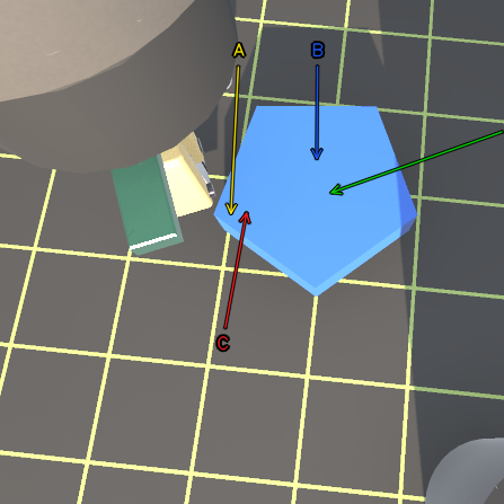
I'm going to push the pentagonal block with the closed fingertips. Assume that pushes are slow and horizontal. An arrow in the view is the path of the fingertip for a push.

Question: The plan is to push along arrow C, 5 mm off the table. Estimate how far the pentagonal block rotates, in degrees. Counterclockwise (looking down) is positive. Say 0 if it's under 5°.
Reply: -26
